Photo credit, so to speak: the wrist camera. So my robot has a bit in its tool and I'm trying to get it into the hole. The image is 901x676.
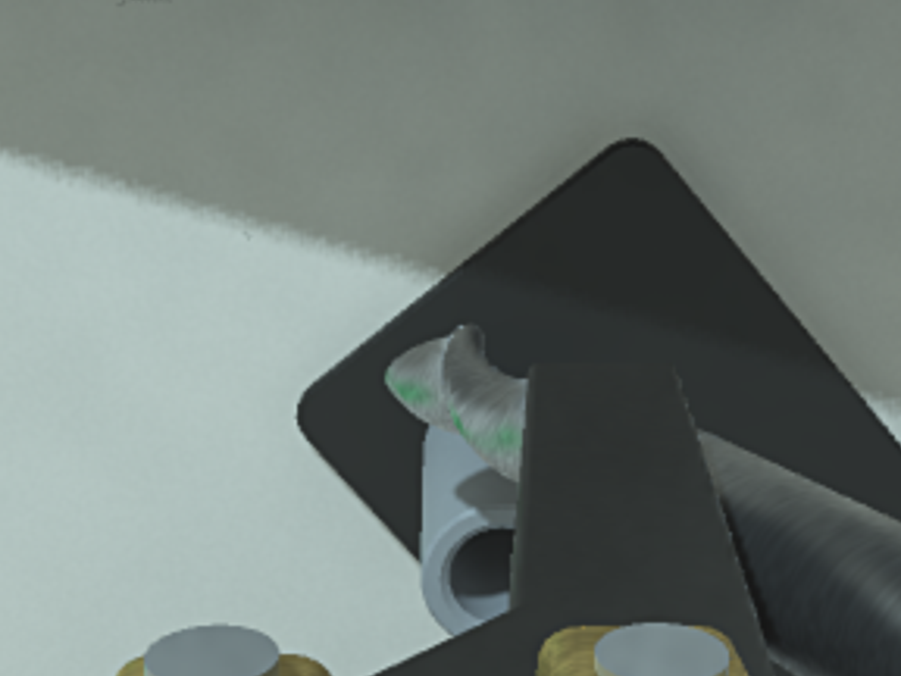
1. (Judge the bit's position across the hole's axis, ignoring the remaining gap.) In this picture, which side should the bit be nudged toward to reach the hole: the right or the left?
It should be nudged toward the right.
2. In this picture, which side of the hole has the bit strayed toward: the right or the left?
It has strayed toward the left.
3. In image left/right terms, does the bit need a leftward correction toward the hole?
No
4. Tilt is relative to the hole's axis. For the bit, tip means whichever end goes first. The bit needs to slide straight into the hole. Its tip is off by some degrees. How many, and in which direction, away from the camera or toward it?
10 degrees, away from the camera.
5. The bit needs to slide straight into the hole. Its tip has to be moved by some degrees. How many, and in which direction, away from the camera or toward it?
10 degrees, toward the camera.
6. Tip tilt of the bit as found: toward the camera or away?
As found, the tip is tilted 10° away from the camera.
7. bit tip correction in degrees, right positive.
16
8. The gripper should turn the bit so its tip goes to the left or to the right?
So the tip goes to the right.
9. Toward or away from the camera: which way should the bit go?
Away from the camera
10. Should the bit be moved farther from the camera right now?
Yes
